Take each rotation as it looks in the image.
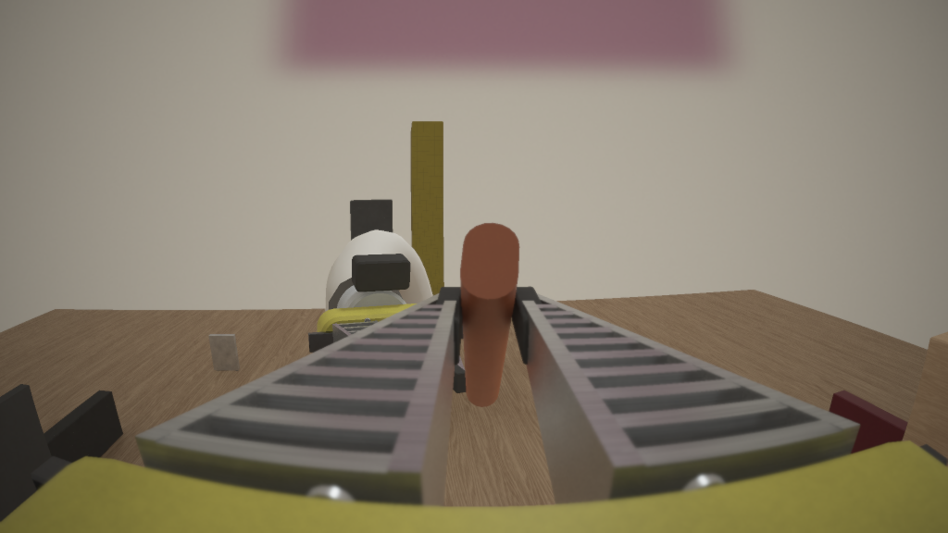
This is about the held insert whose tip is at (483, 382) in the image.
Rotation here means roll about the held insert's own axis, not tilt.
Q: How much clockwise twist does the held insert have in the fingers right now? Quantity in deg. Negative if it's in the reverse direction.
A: 5
